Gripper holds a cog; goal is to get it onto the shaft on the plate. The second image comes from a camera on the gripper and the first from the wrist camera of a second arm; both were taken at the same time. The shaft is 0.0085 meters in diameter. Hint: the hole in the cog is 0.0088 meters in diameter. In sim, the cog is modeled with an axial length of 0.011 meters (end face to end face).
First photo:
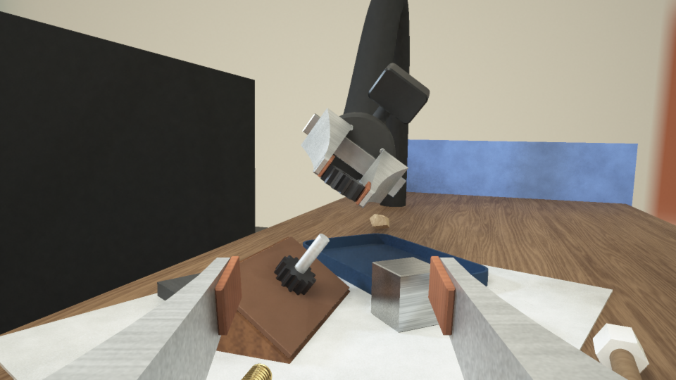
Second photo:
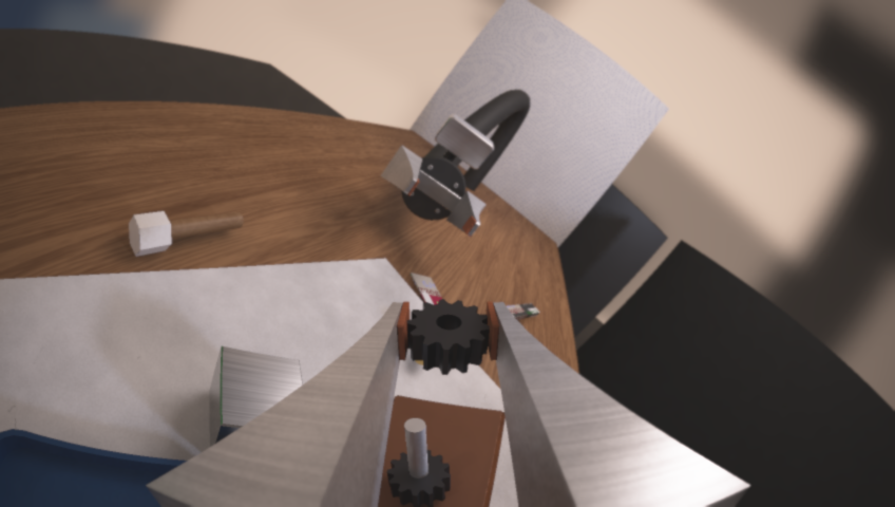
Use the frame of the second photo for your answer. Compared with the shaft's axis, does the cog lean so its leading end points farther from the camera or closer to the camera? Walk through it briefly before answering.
Leading end at (447, 347)
10 mm back along its center line: (448, 325)
If it were straight, that would be at (447, 322)
The difference has a component of 2.3 px closer to the camera
At about 1.35 px/mm, that's 2.3 / 1.35 = 1.7 mm
Its tail end leans asin(1.7 / 10) = 10° that way, so its leading end points farther from the camera
=> Farther
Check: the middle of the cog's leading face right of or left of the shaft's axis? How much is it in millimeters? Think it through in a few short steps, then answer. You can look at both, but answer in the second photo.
Leading end at (447, 347), shaft at (415, 425)
Gap along the axis ≈ 34.8 mm
Pushed straight on, it lands at (447, 417)
Its miss has a component of 32.7 px right
Scale that way ≈ 2.49 px/mm
Offset = 32.7 / 2.49 = 13.1 mm
=> 13.1 mm right
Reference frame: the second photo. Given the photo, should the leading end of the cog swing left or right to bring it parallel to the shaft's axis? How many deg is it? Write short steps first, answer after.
Leading end at (447, 347)
10 mm back along its center line: (448, 325)
If it were straight, that would be at (447, 322)
The difference has a component of 1.0 px right
At about 2.9 px/mm, that's 1.0 / 2.9 = 0.3 mm
Its tail end leans asin(0.3 / 10) = 2° that way, so its leading end points left
=> 2 degrees right
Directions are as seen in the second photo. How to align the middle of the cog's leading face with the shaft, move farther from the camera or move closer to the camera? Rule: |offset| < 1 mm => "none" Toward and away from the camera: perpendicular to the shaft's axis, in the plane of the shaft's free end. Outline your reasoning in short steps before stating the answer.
The second photo: leading end at (447, 347), shaft at (415, 425)
The first photo: leading end at (338, 189), shaft at (324, 237)
Let g be the gap along the axis, d the offset away from the second photo's camera, and s the offset to the right in the second photo
s ≈ 13.1 mm
In the second photo it looks 27.2 mm out along the axis: 0.72 g + 0.69 d - 0.04 s = 27.2
In the first photo it looks 30.3 mm out along the axis: 0.93 g - 0.35 d - 0.06 s = 30.3
Solving: g = 34.9 mm, d = 3.8 mm
=> Closer
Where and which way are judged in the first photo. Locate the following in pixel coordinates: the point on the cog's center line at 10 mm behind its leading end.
(346, 177)
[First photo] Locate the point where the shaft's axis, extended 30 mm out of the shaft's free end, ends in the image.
(350, 204)
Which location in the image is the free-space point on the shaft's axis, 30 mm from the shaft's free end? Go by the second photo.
(411, 364)
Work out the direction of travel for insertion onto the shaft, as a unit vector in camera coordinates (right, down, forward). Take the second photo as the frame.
[0.00, 0.96, 0.27]
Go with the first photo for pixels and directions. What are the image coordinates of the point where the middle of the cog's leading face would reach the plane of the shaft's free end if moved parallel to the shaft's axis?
(308, 228)
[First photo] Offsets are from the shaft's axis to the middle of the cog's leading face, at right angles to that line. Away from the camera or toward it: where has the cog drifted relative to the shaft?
Toward it
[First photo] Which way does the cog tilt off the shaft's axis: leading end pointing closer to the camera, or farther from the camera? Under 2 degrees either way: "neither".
Closer
